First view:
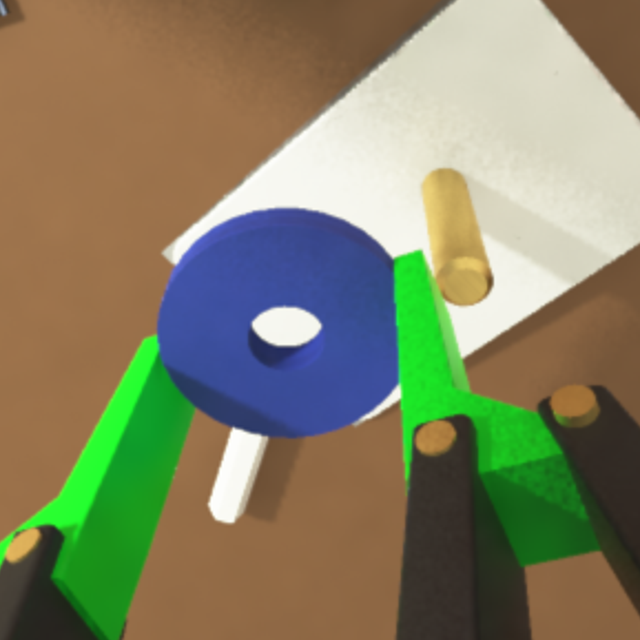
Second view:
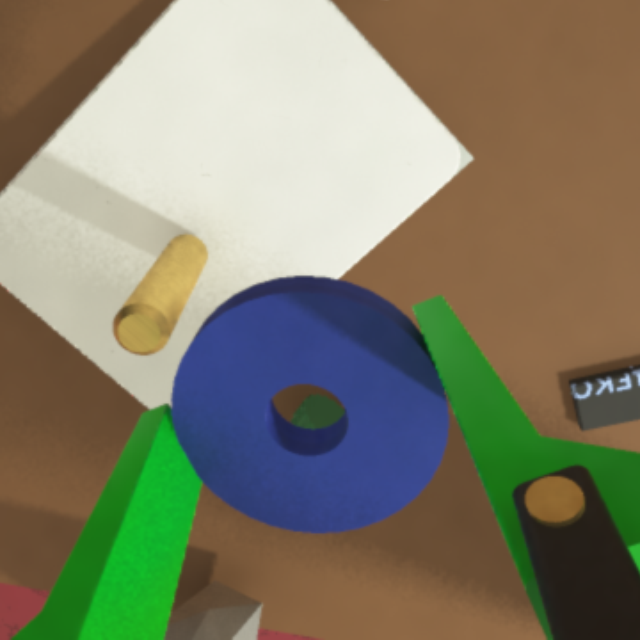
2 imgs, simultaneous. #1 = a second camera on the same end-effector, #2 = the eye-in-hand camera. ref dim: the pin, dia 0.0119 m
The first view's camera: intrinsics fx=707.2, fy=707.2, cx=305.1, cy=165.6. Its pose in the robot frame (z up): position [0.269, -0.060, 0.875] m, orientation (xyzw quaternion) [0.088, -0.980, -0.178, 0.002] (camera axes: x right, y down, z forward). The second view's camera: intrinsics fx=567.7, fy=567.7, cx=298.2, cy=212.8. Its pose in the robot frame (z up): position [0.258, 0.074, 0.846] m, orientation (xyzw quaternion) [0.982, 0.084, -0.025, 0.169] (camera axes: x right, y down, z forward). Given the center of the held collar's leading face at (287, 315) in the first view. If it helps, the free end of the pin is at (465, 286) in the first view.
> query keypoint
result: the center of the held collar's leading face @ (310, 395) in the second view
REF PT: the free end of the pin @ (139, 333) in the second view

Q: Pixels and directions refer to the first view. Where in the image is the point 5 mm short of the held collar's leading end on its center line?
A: (286, 332)
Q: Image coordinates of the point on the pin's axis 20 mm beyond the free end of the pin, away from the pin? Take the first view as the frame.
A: (478, 348)
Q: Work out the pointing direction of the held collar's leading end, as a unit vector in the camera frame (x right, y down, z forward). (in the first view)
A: [0.00, -0.40, 0.92]
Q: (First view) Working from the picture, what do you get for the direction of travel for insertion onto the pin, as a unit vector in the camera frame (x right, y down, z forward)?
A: [0.09, -0.40, 0.91]
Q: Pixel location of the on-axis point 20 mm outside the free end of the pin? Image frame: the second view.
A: (104, 389)
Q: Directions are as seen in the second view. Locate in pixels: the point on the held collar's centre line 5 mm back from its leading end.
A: (307, 413)
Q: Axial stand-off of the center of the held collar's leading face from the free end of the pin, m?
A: 0.0172 m
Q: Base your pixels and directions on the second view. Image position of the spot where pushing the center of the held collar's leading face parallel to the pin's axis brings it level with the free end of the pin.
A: (310, 346)
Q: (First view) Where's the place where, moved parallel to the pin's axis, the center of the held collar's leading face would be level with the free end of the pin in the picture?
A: (296, 266)
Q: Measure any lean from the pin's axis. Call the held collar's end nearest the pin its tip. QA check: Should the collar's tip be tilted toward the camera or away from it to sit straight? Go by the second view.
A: The tip should be tilted 1.7° away from the camera.
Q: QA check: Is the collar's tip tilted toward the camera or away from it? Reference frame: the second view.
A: The tip is tilted 1.7° toward the camera.
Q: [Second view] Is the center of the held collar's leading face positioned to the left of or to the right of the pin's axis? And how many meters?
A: 0.0340 m right
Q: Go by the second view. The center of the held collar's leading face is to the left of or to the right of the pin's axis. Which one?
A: right
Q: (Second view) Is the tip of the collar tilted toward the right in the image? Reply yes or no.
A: yes
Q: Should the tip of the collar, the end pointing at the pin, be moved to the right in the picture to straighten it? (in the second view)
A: No
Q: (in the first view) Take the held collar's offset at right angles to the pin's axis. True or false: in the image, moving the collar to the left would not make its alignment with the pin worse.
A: False
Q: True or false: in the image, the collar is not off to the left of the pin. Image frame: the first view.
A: False
